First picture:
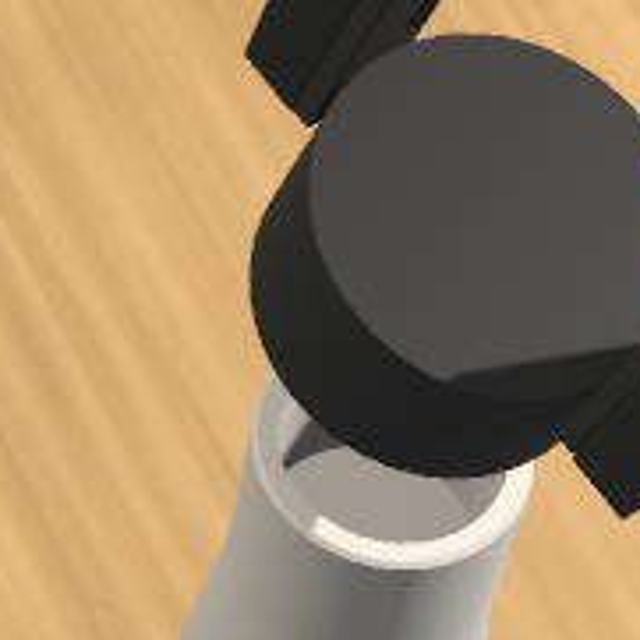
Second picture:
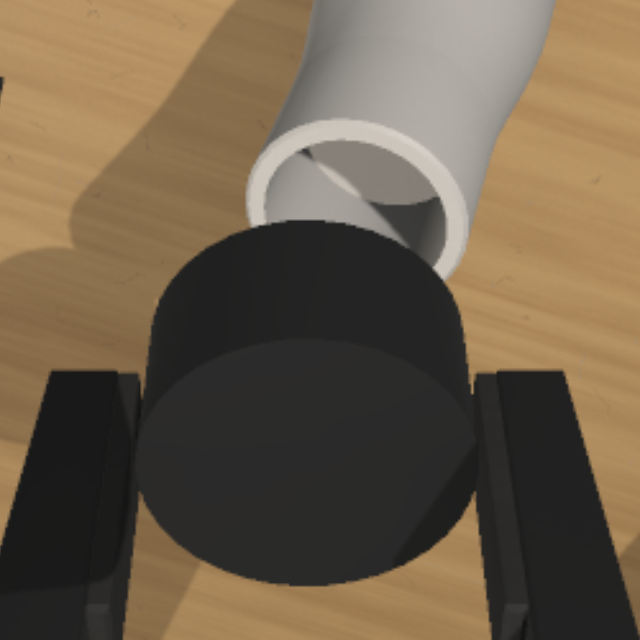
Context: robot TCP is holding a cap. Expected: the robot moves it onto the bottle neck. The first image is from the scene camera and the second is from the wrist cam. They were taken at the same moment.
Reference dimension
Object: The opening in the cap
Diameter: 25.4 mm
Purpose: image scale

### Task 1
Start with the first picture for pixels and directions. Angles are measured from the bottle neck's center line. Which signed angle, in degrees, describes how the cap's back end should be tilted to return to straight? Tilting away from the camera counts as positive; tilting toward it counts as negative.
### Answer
+7°
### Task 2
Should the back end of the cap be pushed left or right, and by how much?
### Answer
Left, 11°
